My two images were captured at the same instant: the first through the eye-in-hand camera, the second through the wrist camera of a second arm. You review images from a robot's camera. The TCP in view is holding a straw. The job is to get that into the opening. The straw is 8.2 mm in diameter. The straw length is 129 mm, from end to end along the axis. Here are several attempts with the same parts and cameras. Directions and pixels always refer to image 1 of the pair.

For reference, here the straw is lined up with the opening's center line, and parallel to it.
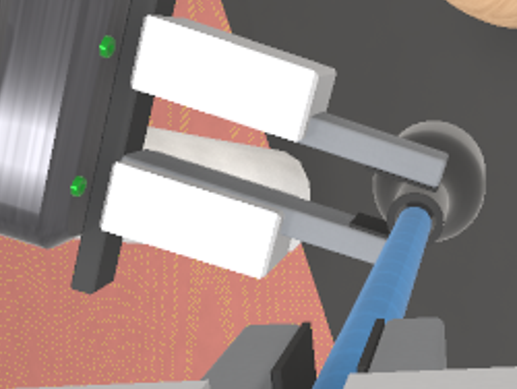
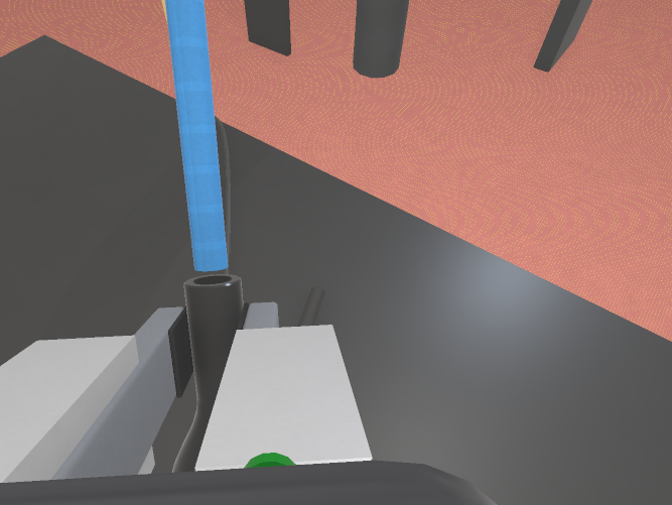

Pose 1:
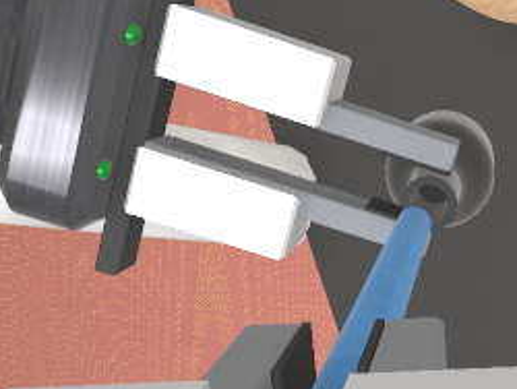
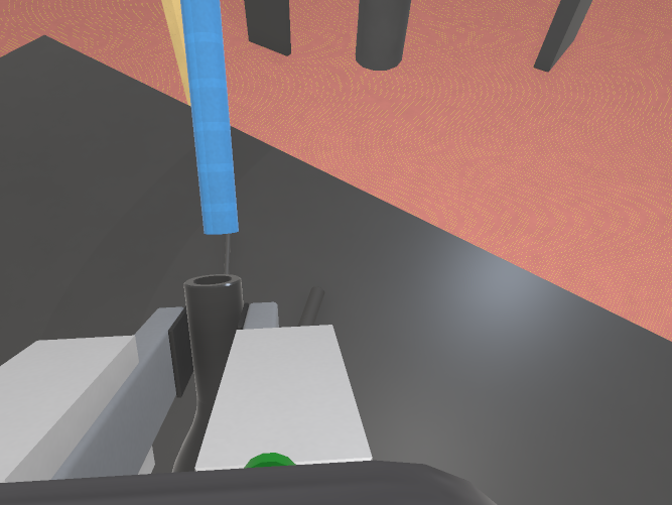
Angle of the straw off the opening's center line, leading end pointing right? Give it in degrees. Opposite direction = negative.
0

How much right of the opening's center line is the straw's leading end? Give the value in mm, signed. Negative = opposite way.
-3

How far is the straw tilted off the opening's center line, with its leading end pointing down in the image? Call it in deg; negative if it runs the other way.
0

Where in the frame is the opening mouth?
[429, 204]

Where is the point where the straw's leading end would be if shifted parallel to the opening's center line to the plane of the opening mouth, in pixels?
[417, 214]

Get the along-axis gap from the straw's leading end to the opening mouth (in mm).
12 mm

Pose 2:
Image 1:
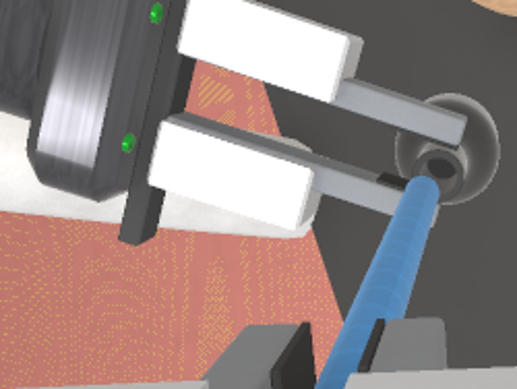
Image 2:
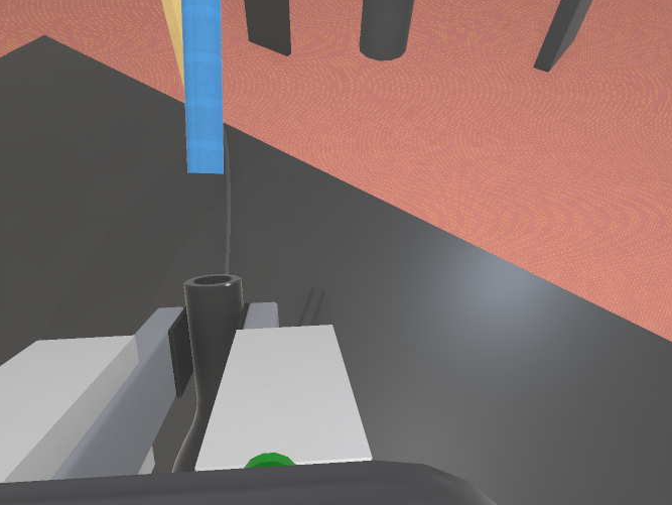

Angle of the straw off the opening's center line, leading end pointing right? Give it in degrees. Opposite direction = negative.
+1

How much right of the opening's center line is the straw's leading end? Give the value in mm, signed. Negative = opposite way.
-3

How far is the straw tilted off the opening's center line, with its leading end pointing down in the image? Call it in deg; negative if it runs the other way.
-4

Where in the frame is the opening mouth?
[438, 176]

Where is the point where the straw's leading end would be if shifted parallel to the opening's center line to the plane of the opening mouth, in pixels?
[428, 178]

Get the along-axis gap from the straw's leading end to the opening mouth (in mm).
26 mm

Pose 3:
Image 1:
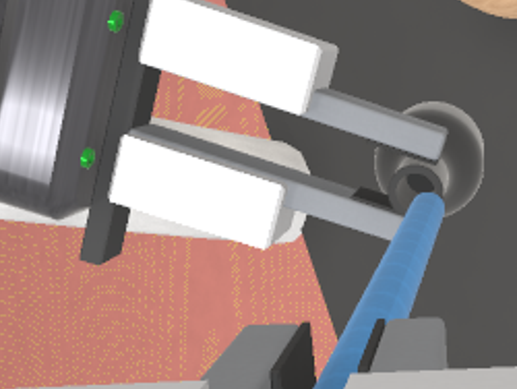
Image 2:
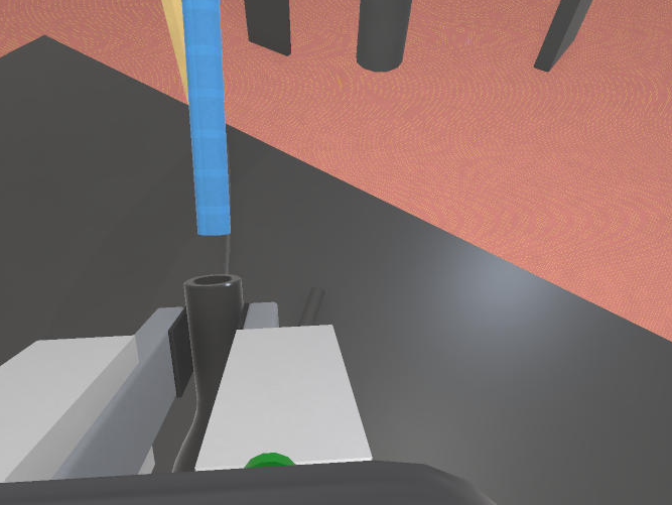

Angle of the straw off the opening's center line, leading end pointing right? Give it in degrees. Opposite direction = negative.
+2

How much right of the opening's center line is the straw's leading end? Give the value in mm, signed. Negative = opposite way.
+4

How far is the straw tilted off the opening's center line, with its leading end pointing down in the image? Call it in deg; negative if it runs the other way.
-2

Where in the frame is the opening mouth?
[415, 192]

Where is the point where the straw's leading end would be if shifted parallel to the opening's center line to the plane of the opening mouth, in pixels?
[430, 201]

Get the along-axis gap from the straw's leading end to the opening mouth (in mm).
11 mm
